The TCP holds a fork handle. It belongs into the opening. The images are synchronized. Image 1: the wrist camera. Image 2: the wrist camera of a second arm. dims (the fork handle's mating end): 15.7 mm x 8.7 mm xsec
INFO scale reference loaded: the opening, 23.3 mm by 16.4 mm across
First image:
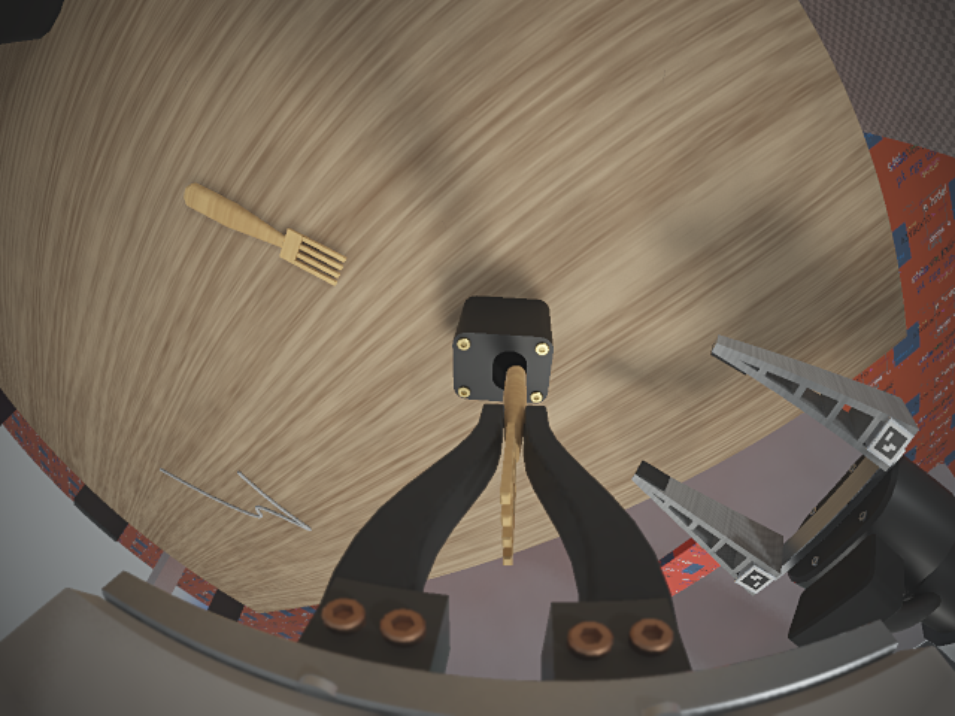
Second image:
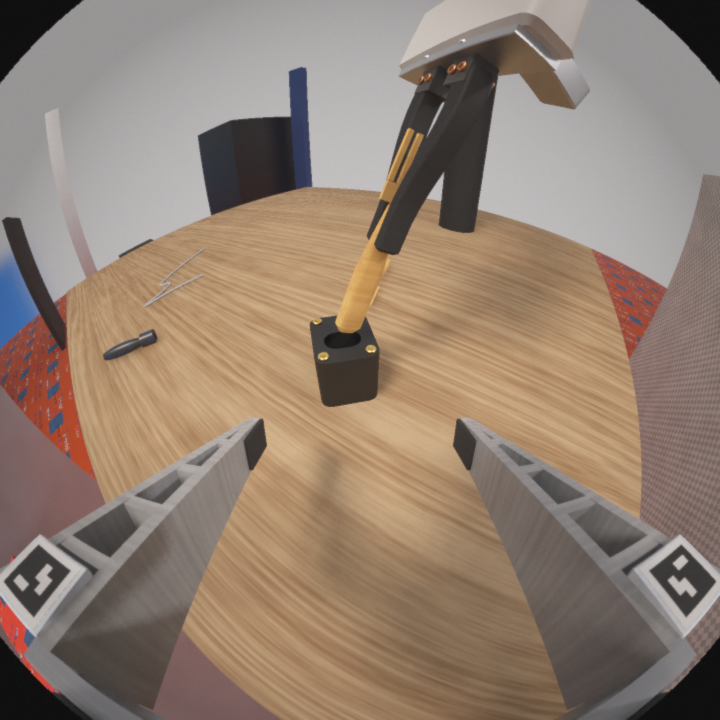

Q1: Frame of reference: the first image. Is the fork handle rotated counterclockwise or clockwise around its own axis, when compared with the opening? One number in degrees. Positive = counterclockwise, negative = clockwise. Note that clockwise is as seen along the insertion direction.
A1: 7
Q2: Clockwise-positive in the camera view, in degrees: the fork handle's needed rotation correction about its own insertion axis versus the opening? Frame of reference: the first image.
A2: 7°
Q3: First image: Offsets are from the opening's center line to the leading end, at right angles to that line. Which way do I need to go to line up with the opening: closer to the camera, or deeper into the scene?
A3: Deeper into the scene.
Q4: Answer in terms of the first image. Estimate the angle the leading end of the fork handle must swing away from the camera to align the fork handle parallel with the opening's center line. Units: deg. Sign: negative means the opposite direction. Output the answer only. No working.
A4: -21
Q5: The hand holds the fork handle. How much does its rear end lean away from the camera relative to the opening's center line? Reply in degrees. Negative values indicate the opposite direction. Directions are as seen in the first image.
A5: -21
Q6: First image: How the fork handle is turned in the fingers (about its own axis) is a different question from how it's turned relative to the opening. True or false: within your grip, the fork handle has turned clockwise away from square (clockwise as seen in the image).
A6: False
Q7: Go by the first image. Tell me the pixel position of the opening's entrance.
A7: (509, 371)
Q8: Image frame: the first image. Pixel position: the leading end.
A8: (516, 380)
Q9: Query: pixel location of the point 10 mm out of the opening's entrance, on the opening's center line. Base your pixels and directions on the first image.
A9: (508, 384)
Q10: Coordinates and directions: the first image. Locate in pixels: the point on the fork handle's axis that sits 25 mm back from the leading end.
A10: (515, 397)
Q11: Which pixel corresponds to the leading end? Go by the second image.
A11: (345, 330)
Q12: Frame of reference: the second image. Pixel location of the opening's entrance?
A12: (342, 339)
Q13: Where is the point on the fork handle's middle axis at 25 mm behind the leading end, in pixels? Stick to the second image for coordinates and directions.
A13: (360, 293)
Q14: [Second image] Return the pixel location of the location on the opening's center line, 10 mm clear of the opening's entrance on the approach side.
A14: (341, 326)
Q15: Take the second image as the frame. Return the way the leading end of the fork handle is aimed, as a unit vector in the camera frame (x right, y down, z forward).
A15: [-0.33, 0.75, 0.57]
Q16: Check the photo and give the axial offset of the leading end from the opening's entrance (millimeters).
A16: 9
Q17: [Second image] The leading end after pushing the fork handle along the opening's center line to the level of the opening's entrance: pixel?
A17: (346, 342)
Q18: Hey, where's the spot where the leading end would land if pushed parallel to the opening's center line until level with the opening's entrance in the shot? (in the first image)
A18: (517, 368)
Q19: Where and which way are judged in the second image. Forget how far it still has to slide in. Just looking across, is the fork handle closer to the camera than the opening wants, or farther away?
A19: closer
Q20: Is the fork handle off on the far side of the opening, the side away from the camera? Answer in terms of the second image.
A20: No
